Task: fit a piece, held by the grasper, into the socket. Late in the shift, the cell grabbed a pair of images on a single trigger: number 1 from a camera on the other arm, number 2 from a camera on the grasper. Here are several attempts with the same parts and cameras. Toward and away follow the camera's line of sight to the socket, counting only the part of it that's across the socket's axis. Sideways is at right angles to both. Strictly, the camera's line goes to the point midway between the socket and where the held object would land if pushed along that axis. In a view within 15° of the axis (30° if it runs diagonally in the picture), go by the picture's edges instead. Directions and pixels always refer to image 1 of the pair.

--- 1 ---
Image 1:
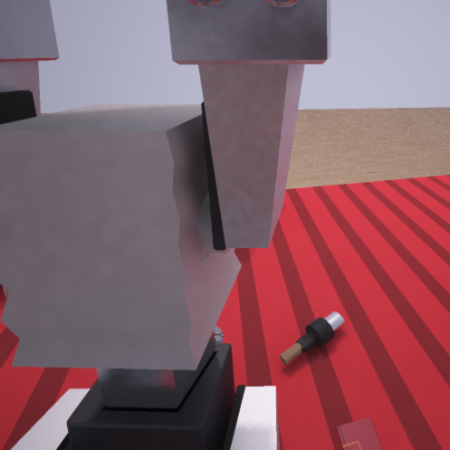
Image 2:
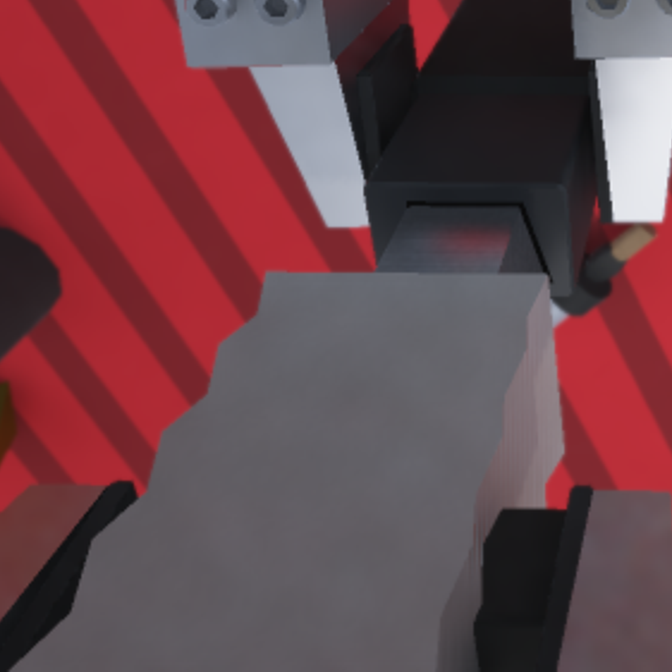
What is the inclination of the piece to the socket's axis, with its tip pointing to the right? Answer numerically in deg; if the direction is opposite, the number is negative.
0
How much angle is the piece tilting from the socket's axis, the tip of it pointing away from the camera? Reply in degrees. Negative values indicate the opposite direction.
0
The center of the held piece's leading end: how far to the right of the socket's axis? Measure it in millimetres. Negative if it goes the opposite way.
0.0
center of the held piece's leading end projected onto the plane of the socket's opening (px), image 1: [158, 378]
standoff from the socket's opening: 0.1 mm

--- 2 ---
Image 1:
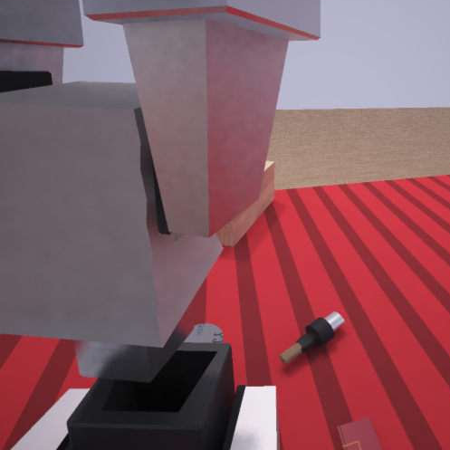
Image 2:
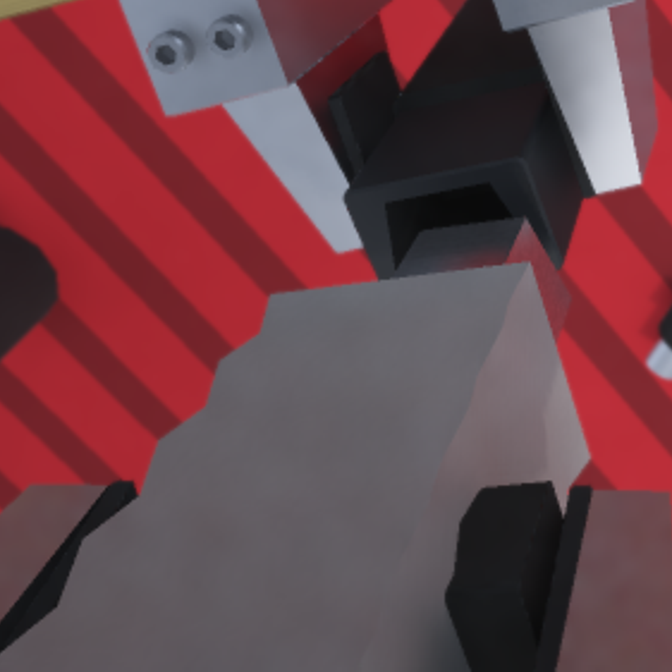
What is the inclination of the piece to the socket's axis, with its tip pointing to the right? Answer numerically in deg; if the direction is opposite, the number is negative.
-1
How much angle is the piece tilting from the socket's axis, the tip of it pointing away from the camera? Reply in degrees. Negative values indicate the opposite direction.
3
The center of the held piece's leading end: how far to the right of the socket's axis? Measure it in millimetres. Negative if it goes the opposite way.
-3.1
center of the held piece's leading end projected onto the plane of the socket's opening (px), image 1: [138, 367]
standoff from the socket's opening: 3.9 mm

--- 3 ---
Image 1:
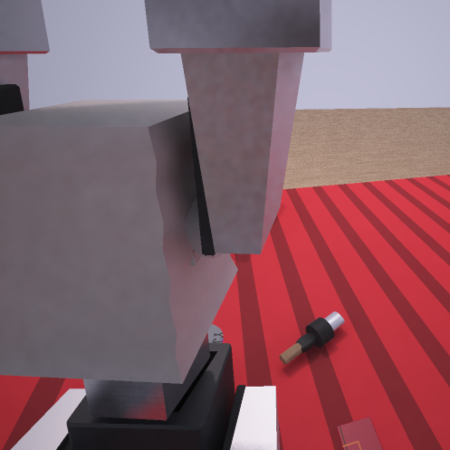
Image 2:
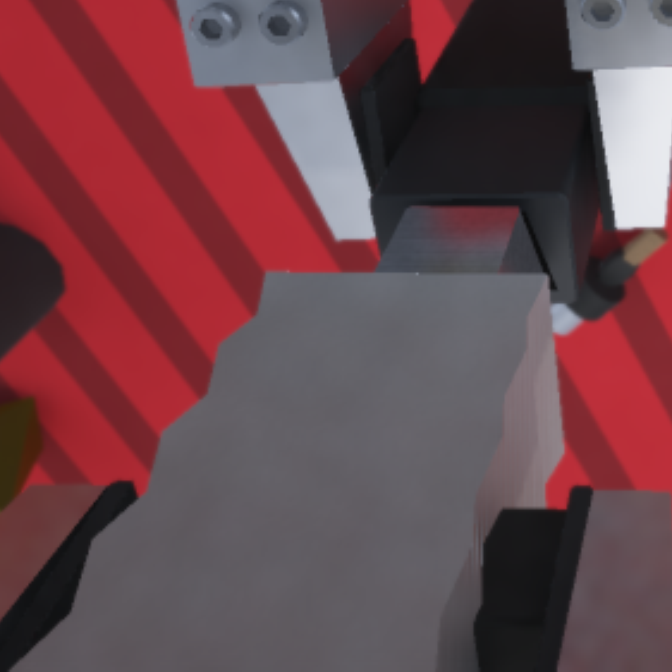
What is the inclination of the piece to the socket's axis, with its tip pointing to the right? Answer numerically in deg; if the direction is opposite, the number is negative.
0
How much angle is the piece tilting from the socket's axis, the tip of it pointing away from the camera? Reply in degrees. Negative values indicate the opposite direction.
0
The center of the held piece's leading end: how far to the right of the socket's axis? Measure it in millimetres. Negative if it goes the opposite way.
-1.7
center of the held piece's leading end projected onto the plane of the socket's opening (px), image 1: [149, 392]
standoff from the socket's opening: 1.4 mm

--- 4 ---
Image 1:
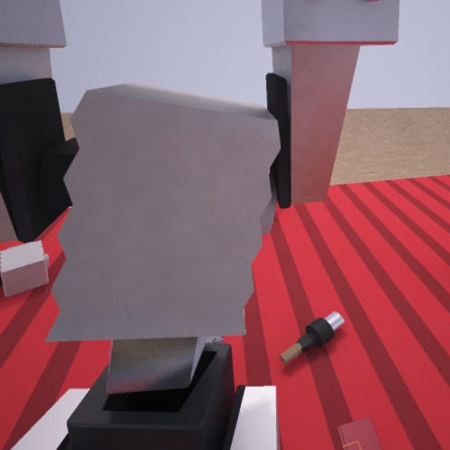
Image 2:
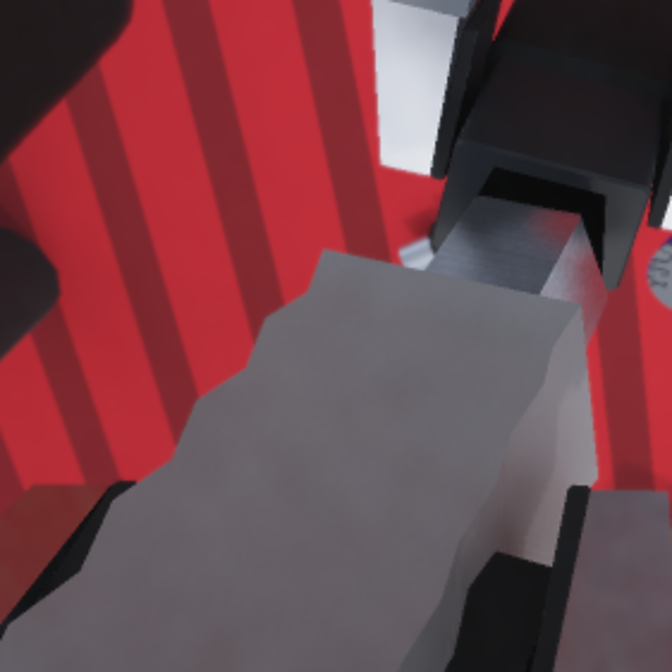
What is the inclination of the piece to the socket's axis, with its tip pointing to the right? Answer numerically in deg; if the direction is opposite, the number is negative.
-13
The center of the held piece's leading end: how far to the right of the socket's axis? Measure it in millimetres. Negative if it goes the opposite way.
-0.1
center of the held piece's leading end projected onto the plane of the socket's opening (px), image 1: [157, 377]
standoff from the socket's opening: 3.2 mm

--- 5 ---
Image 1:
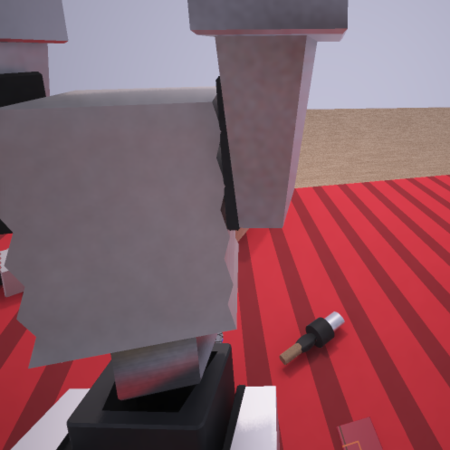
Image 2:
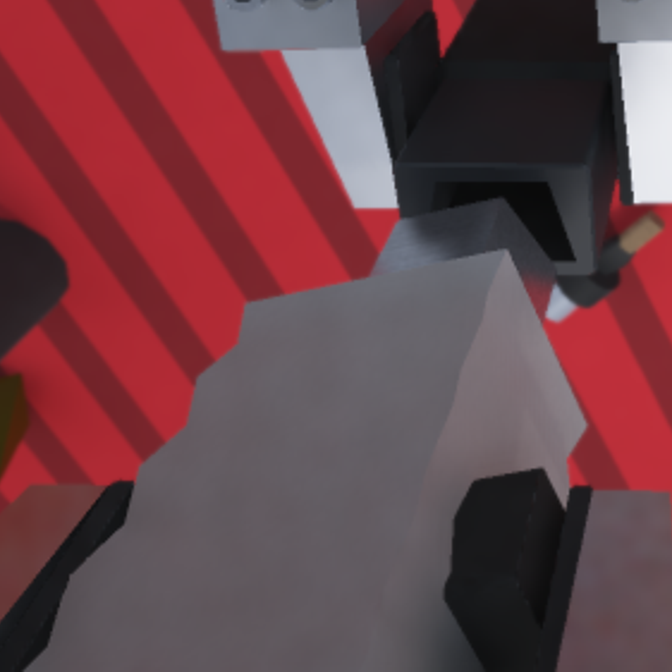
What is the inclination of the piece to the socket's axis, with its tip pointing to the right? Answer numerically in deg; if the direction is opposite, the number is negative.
0
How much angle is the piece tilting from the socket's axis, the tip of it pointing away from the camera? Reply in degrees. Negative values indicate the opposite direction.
0
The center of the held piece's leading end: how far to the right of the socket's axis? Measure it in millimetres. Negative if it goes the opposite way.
2.0
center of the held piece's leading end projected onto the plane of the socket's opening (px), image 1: [169, 377]
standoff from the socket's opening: 3.4 mm

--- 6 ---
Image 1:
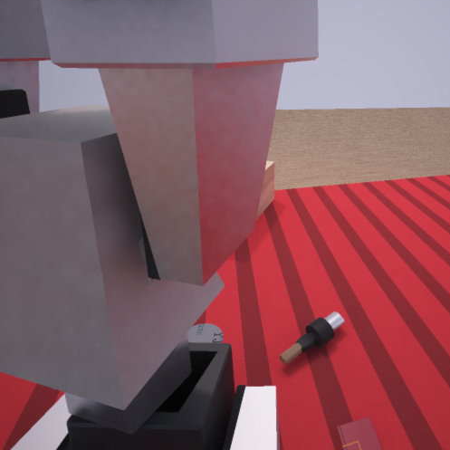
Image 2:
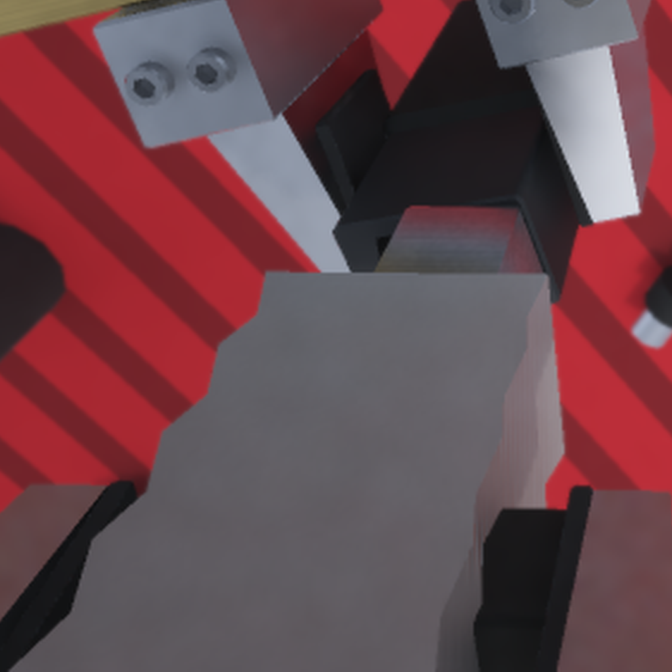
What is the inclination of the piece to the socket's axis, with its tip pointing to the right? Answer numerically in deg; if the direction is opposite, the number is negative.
0
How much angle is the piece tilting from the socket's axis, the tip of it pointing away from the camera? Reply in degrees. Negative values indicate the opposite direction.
0
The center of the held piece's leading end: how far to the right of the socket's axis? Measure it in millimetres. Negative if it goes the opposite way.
-5.1
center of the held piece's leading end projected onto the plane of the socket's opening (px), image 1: [128, 393]
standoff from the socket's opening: 0.2 mm
